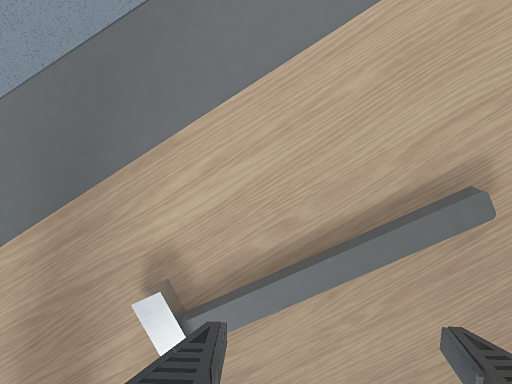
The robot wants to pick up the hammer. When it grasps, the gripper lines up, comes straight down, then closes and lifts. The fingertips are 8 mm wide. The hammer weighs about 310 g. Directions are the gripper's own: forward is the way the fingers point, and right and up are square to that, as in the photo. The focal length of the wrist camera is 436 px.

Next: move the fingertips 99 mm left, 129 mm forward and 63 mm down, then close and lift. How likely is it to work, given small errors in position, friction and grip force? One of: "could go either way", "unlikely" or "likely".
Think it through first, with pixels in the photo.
Open fingertips: [97, 315] and [203, 317]
Their height above the table: 28 mm
Way in: clear.
Between the pads: nothing. They close 5 mm short of it.
Answer: unlikely
